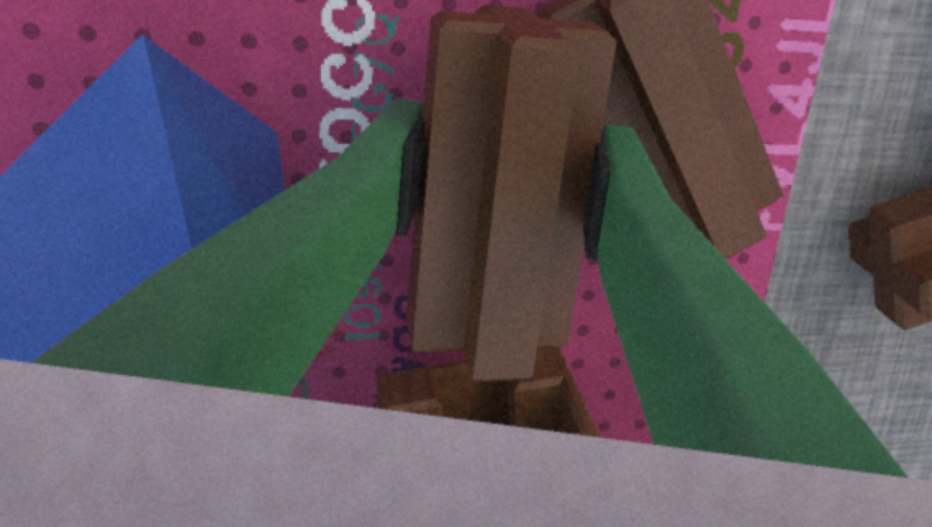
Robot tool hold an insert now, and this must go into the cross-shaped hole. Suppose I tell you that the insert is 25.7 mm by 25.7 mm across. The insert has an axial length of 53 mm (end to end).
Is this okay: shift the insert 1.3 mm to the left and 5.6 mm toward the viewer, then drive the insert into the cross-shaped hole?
No. Tilt the insert's back end 10° to the left, pivoting on its tip. Then make that move, and push it straight in.

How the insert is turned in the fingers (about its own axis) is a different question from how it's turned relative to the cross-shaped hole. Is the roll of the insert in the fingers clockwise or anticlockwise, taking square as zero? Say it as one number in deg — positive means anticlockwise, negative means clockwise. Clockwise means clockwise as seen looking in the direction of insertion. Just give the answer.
16

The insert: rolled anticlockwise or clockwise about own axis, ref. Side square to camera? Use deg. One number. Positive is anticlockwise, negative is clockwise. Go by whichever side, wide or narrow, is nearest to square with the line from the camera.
15

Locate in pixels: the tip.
(485, 338)

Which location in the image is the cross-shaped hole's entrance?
(484, 418)

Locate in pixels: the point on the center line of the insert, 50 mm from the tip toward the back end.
(520, 43)

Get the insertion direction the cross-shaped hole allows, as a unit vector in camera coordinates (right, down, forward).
[0.07, 0.93, 0.36]

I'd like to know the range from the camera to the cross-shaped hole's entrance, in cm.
14.0 cm

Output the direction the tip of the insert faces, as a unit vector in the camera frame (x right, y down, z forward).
[-0.11, 0.94, 0.33]

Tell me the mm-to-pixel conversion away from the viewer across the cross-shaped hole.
4.1

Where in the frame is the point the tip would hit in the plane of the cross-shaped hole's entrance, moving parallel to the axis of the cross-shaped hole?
(490, 396)

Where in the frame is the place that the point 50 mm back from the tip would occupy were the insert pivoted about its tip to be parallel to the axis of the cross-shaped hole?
(460, 45)
